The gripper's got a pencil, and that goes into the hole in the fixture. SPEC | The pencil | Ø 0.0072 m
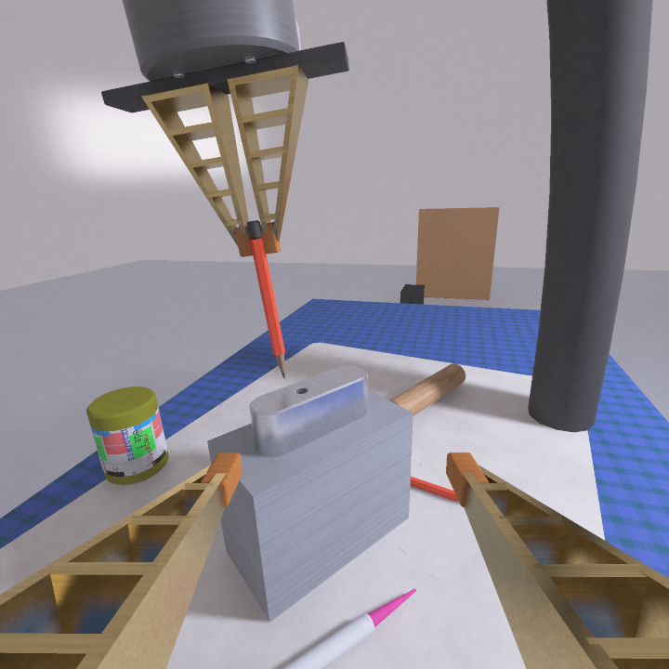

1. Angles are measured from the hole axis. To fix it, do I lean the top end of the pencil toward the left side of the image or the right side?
Right side

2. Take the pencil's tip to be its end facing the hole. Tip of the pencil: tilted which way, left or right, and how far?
6° to the right

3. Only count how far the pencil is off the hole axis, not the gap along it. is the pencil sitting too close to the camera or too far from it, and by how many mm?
too far from the camera, 9.5 mm

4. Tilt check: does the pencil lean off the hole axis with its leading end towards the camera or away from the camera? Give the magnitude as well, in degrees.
towards, 1°

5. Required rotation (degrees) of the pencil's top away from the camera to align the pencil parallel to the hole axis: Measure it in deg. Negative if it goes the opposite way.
-1

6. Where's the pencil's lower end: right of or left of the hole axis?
left

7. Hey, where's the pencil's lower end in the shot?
(284,378)

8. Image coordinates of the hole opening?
(301,390)

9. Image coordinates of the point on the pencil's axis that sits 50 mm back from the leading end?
(268,299)

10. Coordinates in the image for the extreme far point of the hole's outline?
(301,387)

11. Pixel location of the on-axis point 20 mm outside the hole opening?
(299,359)

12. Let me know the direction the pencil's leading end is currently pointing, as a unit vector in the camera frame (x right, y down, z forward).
[0.14, 0.93, 0.33]

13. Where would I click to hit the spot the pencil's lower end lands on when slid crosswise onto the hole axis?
(301,383)

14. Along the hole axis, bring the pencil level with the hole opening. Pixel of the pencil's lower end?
(284,384)
